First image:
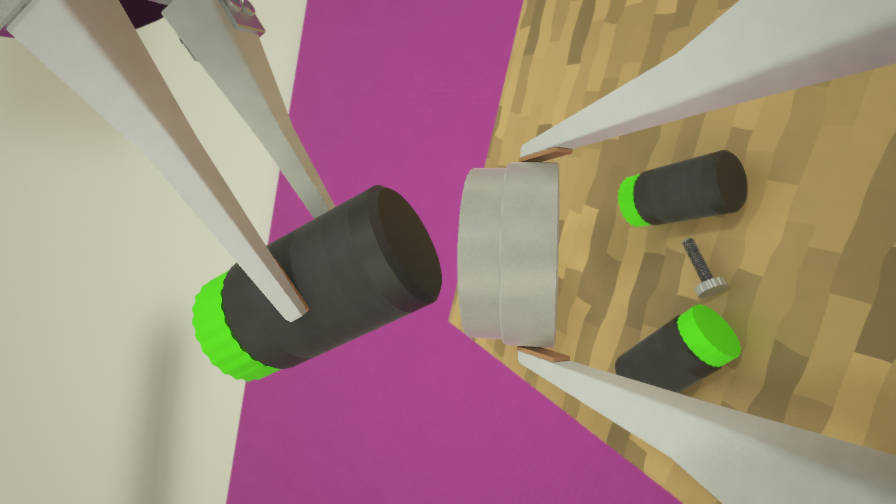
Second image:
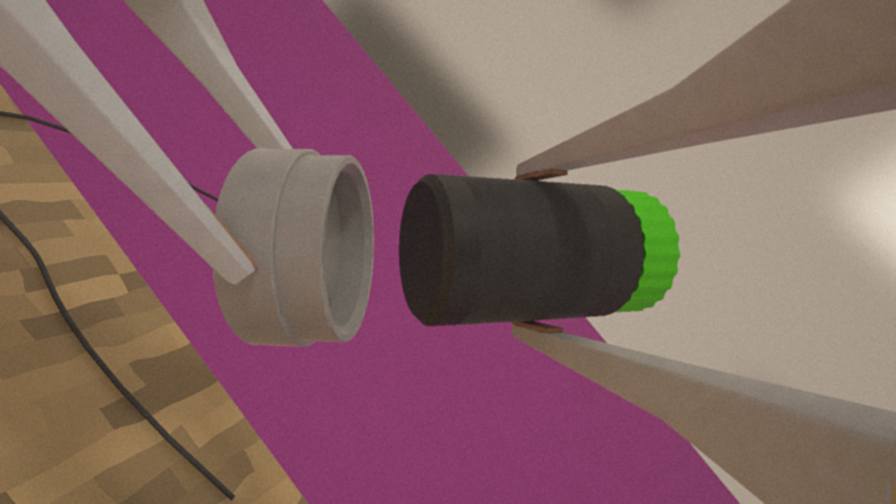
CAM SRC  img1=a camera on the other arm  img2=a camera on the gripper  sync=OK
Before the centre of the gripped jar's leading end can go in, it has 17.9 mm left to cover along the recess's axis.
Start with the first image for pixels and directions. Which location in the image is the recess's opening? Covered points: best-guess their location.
[472, 252]

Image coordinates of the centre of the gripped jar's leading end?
[412, 240]

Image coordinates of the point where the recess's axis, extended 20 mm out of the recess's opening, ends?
[406, 251]

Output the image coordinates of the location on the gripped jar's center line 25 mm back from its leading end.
[344, 274]

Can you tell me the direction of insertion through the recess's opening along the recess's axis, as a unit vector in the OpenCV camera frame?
[0.98, 0.02, -0.20]

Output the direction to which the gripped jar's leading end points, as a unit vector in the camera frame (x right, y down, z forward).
[0.86, -0.42, -0.29]

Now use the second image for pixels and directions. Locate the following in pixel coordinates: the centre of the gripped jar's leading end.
[418, 250]

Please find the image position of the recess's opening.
[352, 249]

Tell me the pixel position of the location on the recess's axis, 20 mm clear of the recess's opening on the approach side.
[428, 251]

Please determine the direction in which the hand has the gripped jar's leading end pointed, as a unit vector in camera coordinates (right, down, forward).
[-0.93, 0.00, -0.38]

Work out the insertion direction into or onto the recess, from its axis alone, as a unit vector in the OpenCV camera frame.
[-1.00, -0.03, 0.08]

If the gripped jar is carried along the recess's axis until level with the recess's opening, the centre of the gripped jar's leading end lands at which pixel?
[349, 248]

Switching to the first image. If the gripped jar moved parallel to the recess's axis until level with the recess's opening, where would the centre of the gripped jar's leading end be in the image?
[471, 241]

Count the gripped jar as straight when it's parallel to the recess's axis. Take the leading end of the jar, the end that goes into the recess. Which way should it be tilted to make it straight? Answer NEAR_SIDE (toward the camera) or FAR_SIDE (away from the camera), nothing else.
FAR_SIDE

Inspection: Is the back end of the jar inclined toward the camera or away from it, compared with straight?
The back end is inclined 7° away from the camera.

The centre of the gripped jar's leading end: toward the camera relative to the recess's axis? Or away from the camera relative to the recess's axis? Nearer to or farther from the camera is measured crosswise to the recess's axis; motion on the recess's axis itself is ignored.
Toward

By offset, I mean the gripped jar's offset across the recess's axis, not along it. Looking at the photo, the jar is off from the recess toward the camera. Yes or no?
Yes

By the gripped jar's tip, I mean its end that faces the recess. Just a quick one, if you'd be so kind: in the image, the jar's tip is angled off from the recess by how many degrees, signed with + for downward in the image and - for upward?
-26°

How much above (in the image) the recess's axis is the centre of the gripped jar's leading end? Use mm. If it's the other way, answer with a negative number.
+3.2

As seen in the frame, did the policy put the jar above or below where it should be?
Above

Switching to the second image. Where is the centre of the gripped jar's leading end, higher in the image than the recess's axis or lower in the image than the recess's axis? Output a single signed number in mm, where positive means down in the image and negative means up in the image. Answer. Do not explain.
-0.2

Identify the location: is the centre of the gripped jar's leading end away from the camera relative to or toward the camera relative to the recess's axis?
Toward

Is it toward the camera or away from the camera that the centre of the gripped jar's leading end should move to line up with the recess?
Away
